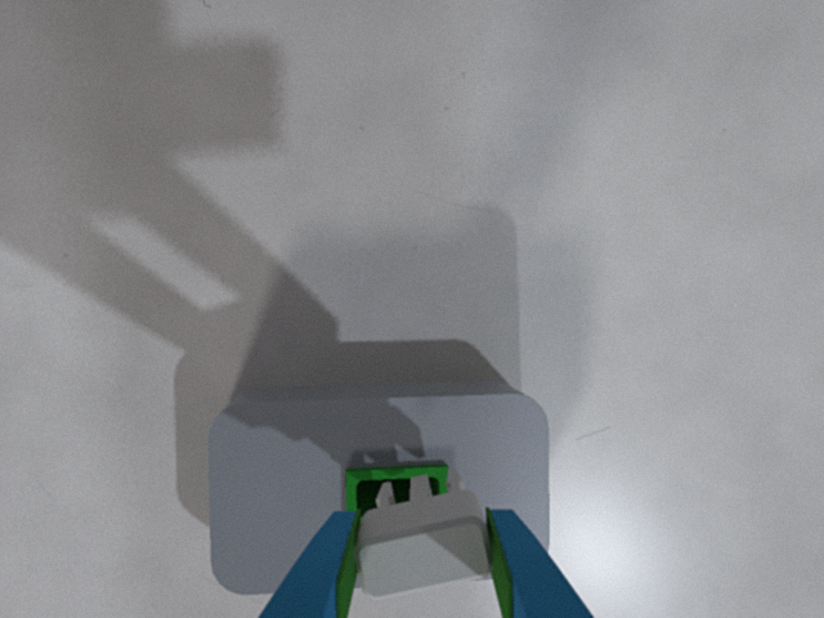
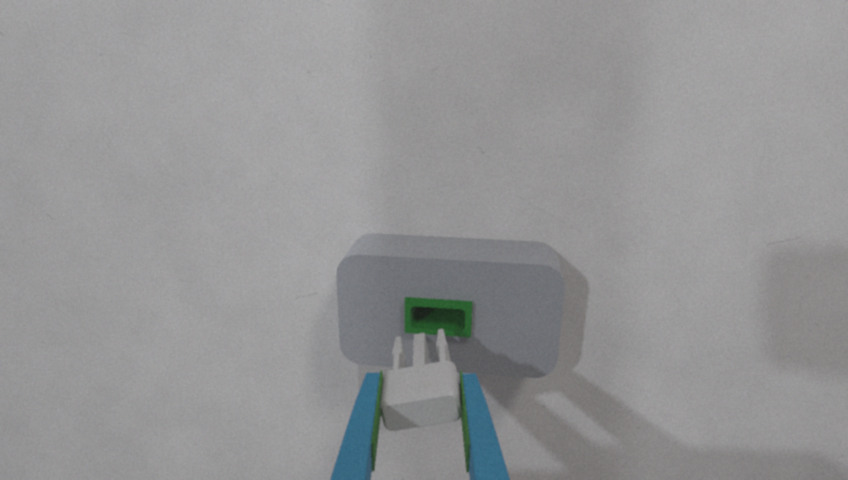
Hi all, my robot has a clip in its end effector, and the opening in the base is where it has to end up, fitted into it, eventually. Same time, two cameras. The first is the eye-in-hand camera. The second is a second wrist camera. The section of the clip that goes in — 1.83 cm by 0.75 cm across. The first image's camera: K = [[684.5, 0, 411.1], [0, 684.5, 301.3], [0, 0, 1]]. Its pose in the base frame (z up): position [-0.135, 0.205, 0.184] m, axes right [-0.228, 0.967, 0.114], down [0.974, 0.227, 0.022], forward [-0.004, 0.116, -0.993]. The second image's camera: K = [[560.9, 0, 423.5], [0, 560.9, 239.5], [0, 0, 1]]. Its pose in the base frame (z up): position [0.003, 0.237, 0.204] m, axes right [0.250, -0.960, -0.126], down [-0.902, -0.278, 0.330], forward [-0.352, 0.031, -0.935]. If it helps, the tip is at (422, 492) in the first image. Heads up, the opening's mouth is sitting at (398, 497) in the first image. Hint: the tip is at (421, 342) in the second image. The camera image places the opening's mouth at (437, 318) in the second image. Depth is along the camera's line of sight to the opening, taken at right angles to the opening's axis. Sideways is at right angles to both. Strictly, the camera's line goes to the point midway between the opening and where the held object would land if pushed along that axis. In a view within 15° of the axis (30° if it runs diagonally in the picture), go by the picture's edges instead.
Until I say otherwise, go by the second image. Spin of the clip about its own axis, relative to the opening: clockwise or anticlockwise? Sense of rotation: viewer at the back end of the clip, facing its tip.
anticlockwise
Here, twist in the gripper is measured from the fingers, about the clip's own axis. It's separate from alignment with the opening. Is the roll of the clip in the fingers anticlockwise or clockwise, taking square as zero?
anticlockwise
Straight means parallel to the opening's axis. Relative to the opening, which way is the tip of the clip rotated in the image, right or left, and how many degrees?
Left, 7.2 degrees
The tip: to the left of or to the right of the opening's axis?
left
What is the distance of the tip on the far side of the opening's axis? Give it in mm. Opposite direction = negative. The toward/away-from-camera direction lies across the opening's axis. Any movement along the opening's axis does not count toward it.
4.9
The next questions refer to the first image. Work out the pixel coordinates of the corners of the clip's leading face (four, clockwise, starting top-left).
(382, 483), (455, 467), (463, 500), (389, 516)
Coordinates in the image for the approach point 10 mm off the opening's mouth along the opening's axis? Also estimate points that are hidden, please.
(402, 511)
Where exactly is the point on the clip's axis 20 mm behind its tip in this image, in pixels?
(423, 522)
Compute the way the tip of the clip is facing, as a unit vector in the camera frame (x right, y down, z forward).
[0.01, -0.01, 1.00]
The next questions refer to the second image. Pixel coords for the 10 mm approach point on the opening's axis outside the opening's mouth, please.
(434, 332)
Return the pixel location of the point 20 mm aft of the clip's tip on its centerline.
(421, 375)
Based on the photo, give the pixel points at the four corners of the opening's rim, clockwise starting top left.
(410, 305), (465, 309), (464, 331), (410, 327)
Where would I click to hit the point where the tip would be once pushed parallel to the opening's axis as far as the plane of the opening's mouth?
(425, 328)
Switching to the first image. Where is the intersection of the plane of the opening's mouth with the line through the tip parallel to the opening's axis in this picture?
(417, 478)
